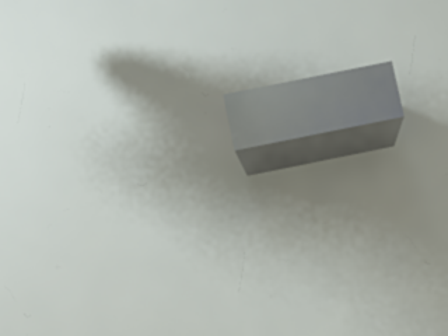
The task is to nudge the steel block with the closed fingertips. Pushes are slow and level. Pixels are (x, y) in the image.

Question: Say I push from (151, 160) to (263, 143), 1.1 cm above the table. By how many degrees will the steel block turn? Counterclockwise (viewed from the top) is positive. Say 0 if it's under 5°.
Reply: 0
